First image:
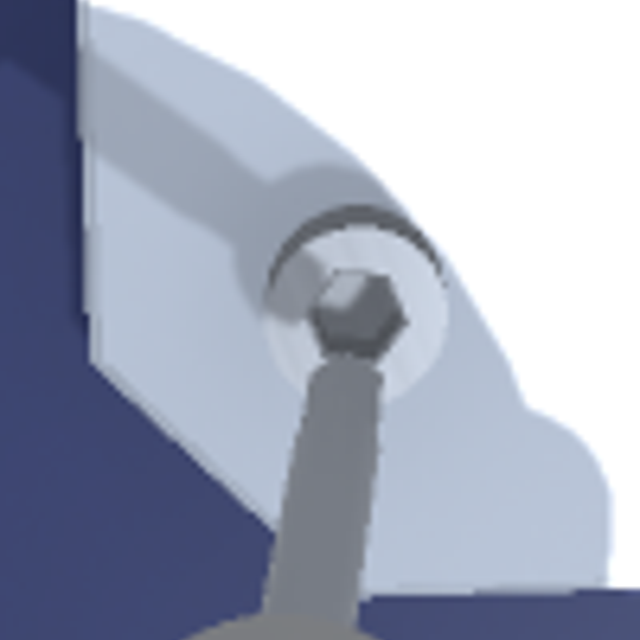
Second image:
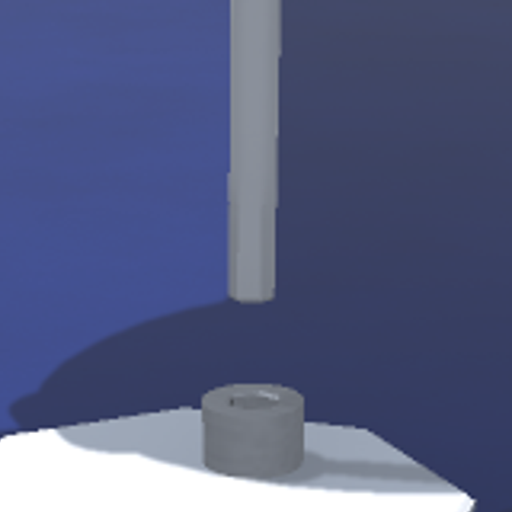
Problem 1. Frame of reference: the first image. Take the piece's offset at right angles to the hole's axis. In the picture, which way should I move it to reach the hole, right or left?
right
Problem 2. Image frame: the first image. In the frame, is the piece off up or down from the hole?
down
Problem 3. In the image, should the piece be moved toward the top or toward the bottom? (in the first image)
Top
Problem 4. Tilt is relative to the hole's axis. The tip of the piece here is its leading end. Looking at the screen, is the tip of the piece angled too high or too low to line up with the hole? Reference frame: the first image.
Too high
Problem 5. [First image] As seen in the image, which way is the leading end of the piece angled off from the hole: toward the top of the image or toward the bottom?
top
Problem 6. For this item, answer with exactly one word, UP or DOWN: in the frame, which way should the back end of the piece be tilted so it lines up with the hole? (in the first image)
UP
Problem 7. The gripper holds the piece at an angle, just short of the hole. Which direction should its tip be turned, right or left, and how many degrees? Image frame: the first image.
Left, 4 degrees
